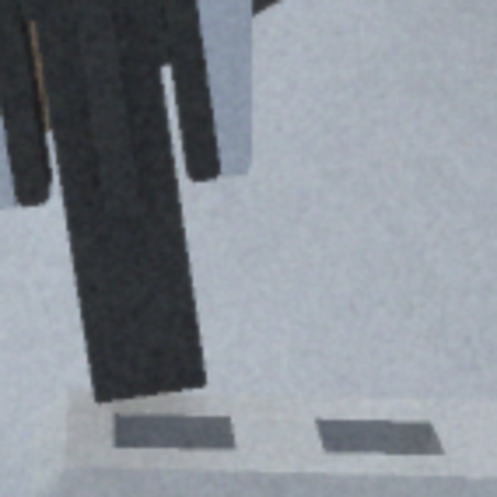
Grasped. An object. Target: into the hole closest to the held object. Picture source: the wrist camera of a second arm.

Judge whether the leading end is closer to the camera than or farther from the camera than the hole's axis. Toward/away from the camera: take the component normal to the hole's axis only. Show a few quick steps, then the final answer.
Leading end at (149, 383), hole at (173, 431)
Gap along the axis ≈ 2.1 mm
Pushed straight in, it lands at (148, 411)
Its miss has a component of 19.2 px farther from the camera
Scale that way ≈ 6.1 px/mm
Offset = 19.2 / 6.1 = 3.1 mm
Answer: farther

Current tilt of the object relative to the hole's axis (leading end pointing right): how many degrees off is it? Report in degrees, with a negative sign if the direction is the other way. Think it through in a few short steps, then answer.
Leading end at (149, 383)
20 mm back along its center line: (108, 112)
If it were straight, that would be at (158, 109)
The difference has a component of 50.1 px left
At about 14.38 px/mm, that's 50.1 / 14.38 = 3.5 mm
Its back end leans asin(3.5 / 20) = 10° that way, so its leading end points right
Answer: 10

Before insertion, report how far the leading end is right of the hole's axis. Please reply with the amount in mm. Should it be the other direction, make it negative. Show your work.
Leading end at (149, 383), hole at (173, 431)
Gap along the axis ≈ 2.1 mm
Pushed straight in, it lands at (148, 411)
Its miss has a component of 25.8 px left
Scale that way ≈ 14.18 px/mm
Offset = 25.8 / 14.18 = 1.8 mm
Answer: -1.8
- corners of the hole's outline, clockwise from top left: (113, 413), (230, 416), (236, 450), (114, 447)
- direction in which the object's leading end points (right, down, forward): [0.15, 0.98, 0.15]
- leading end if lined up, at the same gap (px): (174, 402)
